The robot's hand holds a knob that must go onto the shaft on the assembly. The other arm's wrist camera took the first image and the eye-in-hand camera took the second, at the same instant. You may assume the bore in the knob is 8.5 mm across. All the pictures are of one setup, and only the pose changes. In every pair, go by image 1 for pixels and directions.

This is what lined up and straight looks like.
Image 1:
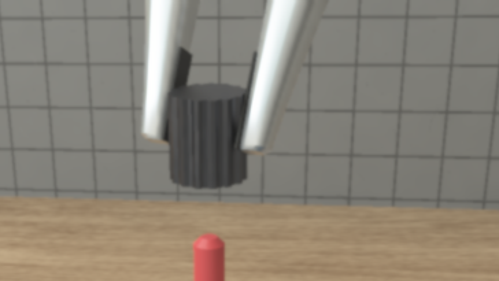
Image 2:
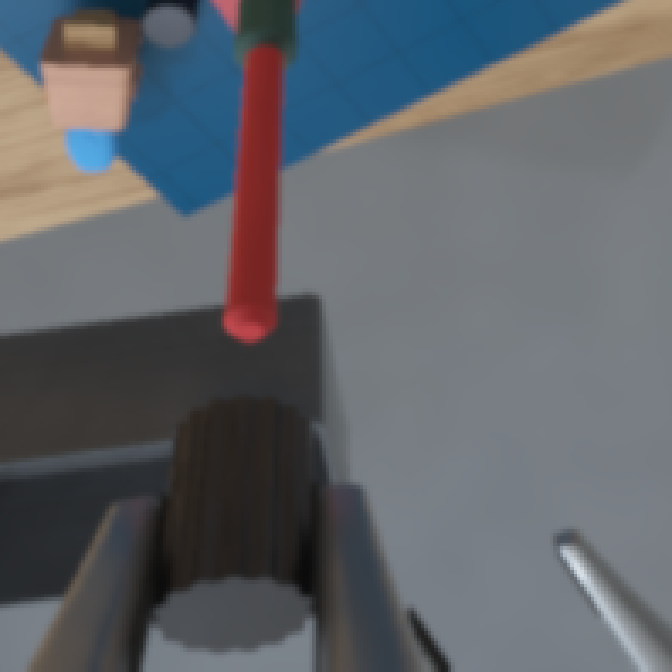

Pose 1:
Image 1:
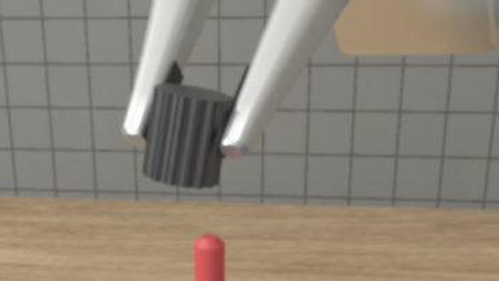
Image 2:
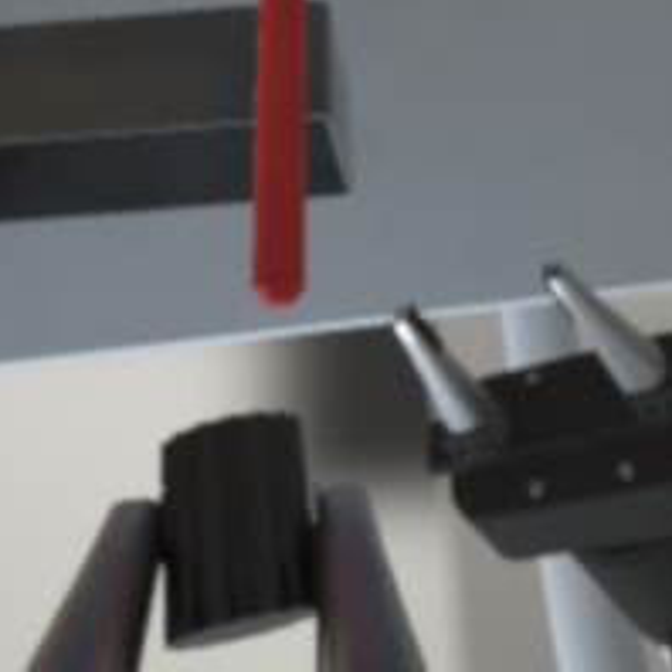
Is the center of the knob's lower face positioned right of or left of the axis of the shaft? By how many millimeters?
Left, 7.2 mm
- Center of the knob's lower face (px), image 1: [180, 177]
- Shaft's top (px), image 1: [209, 236]
